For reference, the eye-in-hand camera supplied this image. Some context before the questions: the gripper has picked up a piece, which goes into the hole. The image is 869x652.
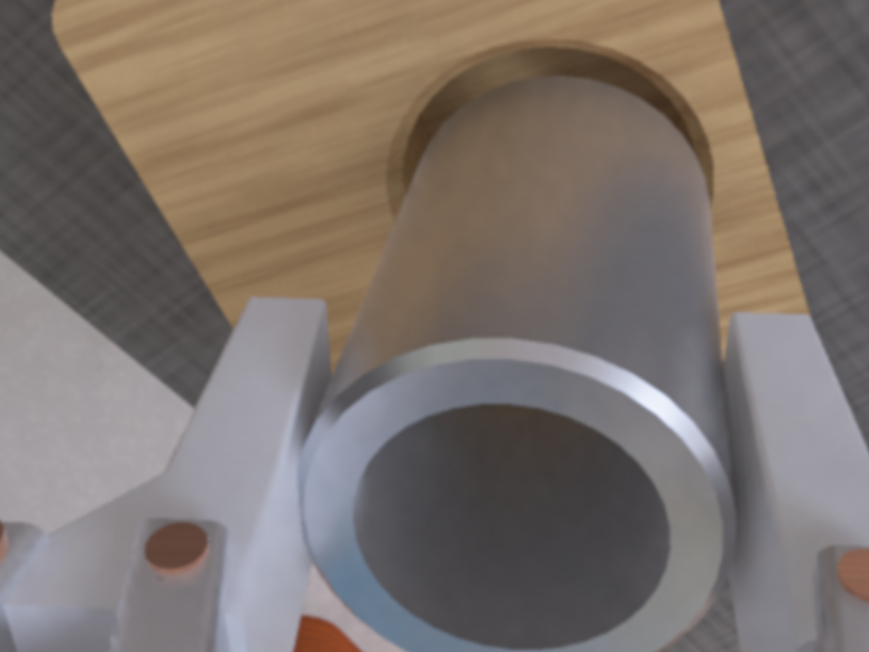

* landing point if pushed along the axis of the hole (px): (558, 197)

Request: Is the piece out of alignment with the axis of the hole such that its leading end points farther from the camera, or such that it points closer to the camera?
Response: farther

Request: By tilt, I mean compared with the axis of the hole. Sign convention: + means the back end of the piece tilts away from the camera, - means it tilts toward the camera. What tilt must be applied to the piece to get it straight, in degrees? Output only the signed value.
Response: +6
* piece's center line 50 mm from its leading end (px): (521, 458)
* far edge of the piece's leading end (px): (557, 340)
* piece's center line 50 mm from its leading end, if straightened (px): (561, 501)
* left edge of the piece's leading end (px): (412, 211)

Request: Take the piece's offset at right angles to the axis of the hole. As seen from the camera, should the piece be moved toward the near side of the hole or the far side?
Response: near

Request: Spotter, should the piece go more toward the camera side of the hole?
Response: Yes
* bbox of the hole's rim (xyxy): [401, 54, 697, 306]
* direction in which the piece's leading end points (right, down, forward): [0.13, -0.46, 0.88]
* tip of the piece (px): (558, 215)
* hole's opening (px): (548, 188)
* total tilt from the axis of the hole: 7°
